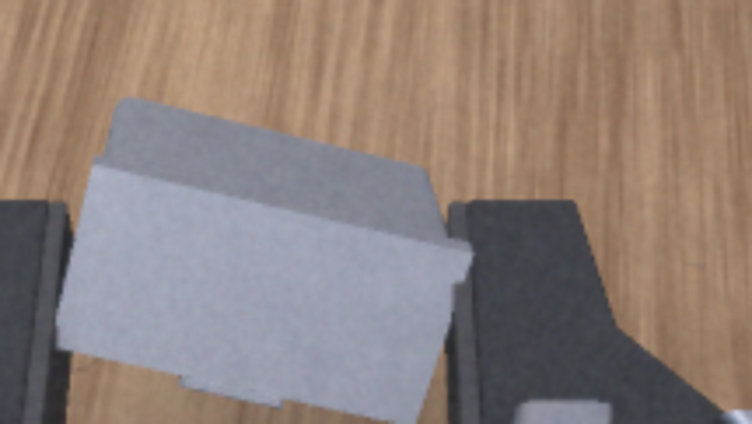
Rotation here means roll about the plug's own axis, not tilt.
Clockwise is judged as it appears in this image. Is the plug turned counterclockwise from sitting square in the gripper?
No

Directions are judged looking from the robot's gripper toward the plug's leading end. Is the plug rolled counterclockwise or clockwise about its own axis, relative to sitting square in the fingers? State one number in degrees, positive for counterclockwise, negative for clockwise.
-15

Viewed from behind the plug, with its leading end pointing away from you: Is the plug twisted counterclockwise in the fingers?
No
